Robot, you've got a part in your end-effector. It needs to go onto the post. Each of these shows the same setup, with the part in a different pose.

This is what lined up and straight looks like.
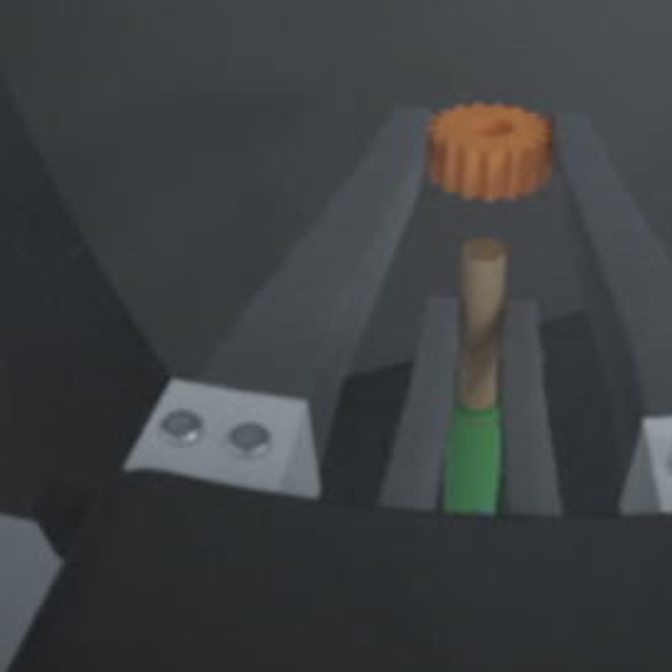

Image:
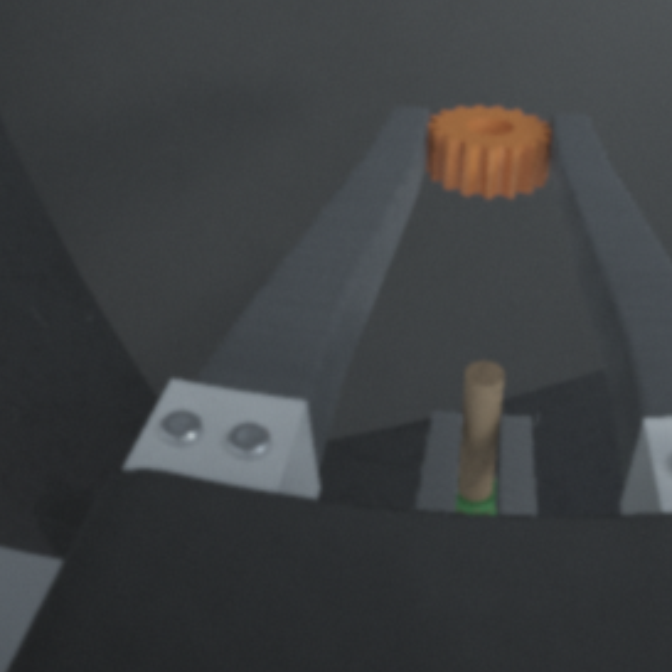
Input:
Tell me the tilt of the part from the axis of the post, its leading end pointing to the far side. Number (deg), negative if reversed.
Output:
-2

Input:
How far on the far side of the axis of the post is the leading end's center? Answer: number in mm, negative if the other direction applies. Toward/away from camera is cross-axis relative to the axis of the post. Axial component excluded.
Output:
-0.4

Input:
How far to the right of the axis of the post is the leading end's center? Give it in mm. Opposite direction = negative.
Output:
-3.0

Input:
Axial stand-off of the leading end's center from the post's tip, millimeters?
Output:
65.3 mm

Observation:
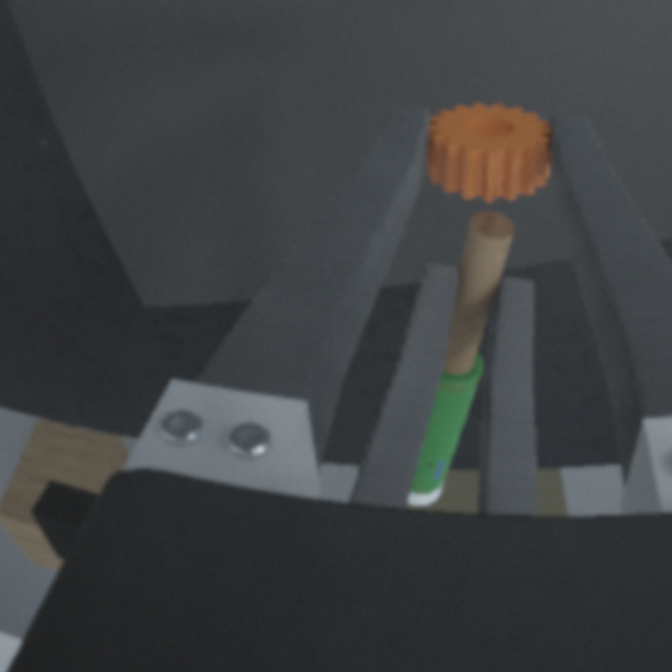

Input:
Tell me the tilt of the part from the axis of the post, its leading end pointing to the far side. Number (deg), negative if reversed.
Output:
-6

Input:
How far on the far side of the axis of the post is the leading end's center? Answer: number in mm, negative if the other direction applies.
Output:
+0.6

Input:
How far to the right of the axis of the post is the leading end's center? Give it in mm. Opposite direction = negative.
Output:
-4.5

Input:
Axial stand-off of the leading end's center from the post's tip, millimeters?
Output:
15.0 mm

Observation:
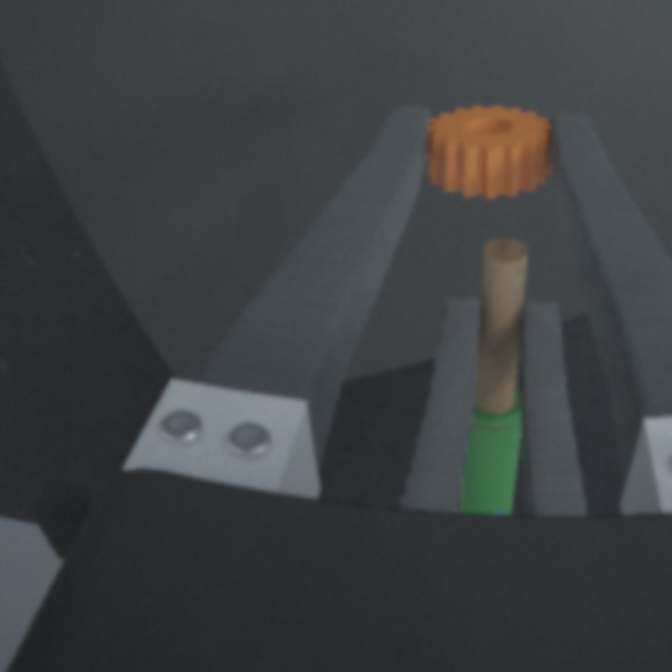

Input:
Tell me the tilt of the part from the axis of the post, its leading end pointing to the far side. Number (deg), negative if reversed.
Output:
-3

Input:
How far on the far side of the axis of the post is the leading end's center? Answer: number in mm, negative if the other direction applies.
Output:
+2.3

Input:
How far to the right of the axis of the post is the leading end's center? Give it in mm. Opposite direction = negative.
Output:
-5.2

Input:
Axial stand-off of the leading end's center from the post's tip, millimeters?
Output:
20.8 mm

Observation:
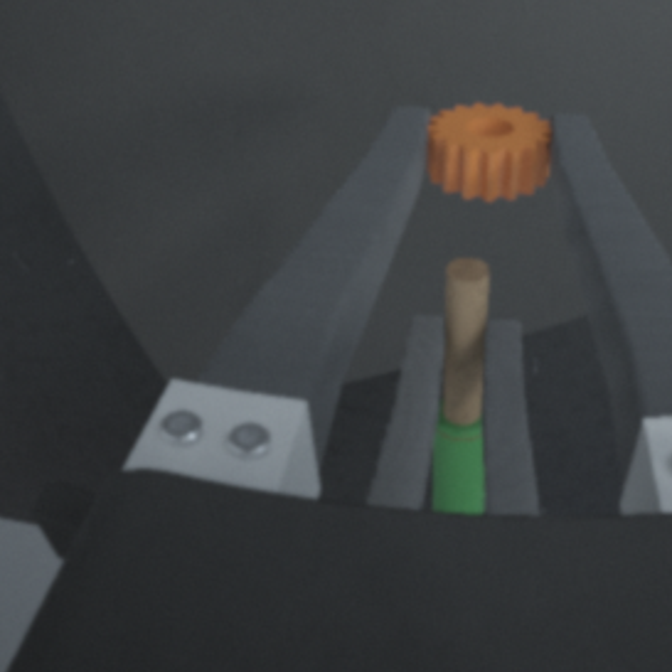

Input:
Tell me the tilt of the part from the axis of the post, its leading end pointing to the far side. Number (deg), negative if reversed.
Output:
0

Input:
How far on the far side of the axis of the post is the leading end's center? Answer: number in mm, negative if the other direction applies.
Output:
0.0

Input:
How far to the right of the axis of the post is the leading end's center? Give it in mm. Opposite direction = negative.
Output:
+3.9

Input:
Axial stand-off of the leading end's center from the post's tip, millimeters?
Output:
29.4 mm

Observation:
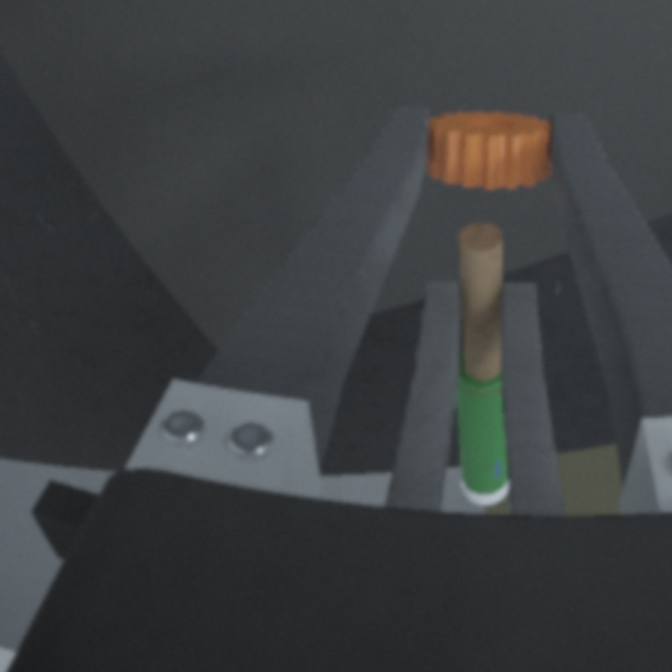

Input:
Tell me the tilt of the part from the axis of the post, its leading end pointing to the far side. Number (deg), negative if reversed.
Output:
-21

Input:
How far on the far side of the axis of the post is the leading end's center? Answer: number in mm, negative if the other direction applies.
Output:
-1.3

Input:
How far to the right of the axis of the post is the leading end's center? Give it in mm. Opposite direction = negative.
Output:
+2.2

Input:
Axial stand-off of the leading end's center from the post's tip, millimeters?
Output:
21.8 mm

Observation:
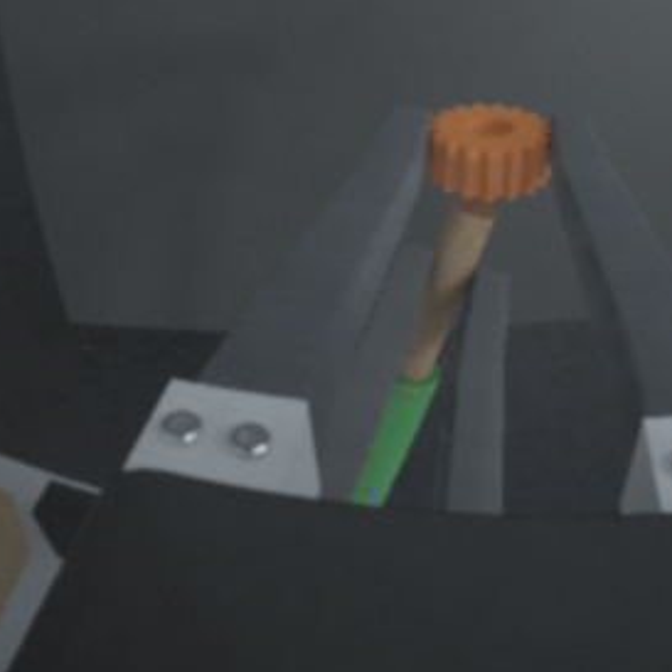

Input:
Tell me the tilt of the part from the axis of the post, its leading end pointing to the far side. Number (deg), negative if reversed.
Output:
+6

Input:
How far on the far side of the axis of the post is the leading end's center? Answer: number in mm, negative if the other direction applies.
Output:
+2.1

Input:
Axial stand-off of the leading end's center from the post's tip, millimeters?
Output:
8.9 mm

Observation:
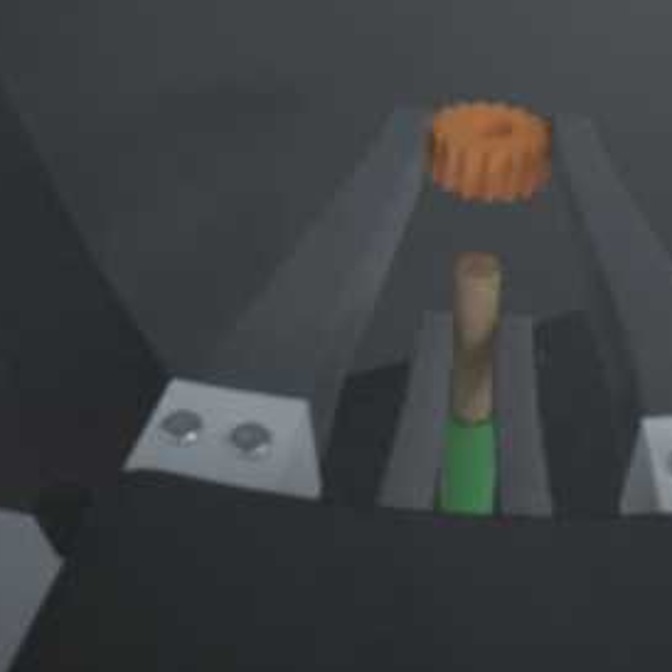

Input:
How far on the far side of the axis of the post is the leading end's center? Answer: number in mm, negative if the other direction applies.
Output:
+2.4

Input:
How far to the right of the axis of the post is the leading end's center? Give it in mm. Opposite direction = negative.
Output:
+0.8

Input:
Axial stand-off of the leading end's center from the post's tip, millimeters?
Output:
26.7 mm
